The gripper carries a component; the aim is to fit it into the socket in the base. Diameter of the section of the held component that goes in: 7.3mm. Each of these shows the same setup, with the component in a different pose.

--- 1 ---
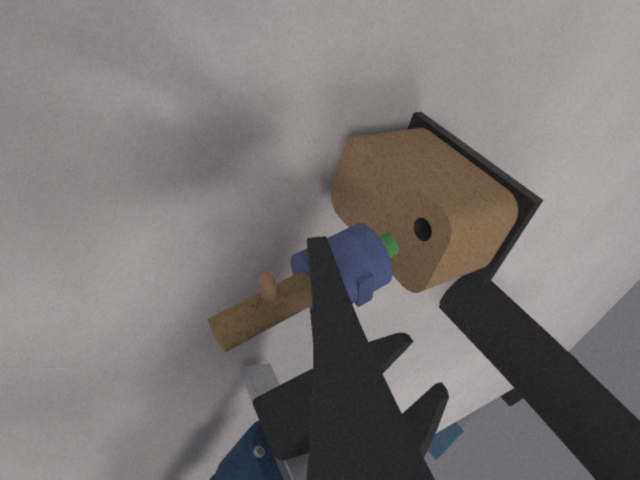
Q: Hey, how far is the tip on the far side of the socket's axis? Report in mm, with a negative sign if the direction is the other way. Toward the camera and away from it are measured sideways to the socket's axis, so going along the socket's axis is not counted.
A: 1.3
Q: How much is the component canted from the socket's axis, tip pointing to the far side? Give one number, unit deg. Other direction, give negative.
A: -12

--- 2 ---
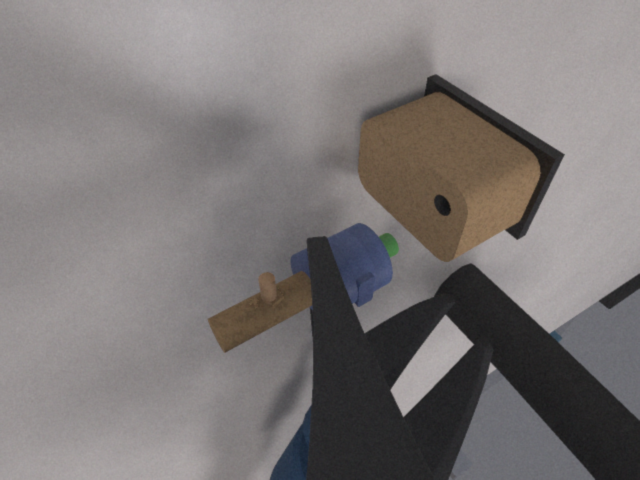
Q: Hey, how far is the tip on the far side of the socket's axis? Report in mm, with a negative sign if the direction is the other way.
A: -3.1
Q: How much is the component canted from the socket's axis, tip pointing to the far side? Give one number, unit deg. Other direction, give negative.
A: 0
